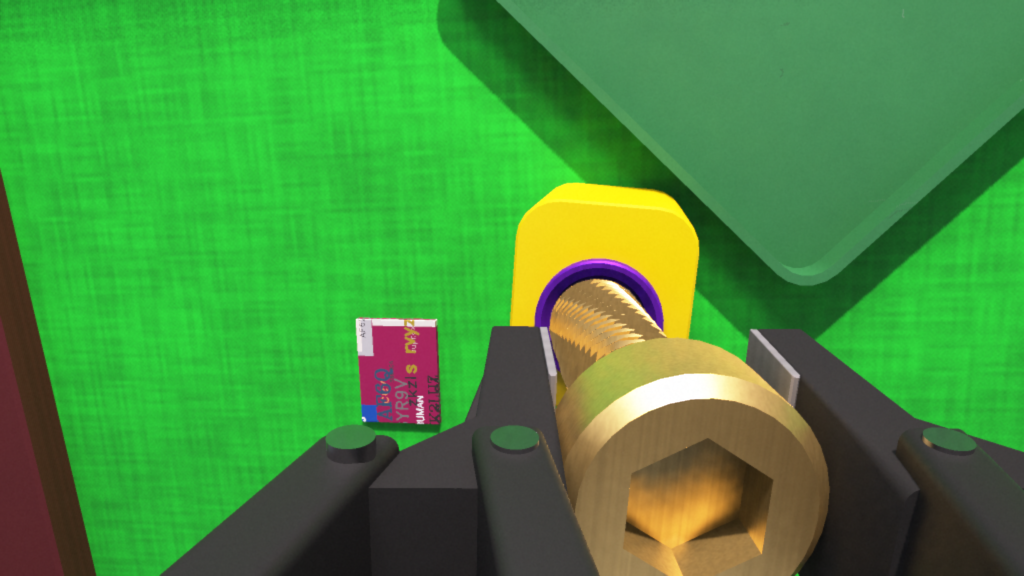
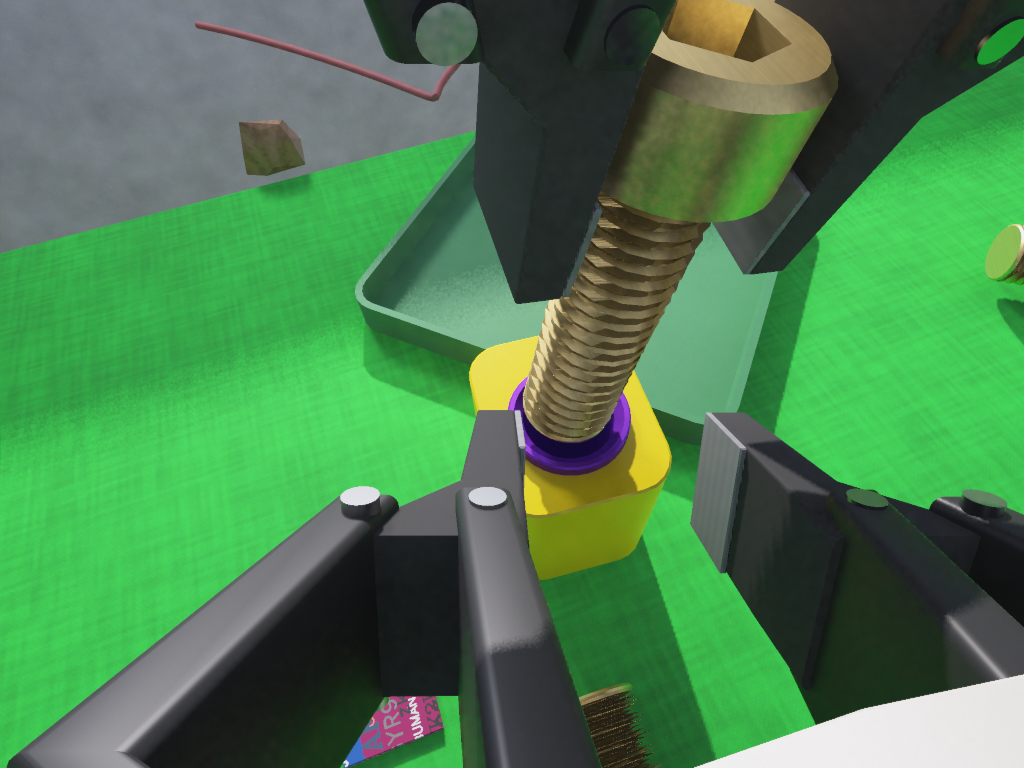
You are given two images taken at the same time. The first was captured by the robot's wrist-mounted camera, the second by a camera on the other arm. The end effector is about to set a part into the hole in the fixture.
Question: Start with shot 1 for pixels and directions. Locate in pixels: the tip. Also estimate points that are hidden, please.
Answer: [594, 323]
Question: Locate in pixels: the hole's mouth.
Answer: [598, 324]
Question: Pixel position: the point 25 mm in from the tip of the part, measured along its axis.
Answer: [614, 360]
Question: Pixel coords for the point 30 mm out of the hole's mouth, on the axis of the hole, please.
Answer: [591, 368]
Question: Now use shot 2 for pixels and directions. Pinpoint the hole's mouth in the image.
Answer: [568, 412]
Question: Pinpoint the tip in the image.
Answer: [565, 406]
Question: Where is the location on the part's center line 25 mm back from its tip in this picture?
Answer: [594, 332]
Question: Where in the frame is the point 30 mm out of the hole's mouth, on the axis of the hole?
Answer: [576, 327]
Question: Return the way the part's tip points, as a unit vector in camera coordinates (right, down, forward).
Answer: [-0.14, 0.58, 0.80]
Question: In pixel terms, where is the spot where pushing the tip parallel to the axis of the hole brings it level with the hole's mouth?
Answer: [565, 410]
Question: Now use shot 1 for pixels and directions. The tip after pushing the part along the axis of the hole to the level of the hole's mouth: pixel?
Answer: [595, 320]
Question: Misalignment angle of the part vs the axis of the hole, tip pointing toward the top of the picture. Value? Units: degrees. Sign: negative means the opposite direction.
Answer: 0.7
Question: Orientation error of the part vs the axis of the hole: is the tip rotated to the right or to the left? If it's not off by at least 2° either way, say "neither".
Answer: Left
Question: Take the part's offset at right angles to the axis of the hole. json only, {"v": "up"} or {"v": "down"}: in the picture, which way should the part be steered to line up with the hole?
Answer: {"v": "down"}
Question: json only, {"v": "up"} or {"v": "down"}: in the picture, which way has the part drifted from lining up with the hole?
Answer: {"v": "up"}
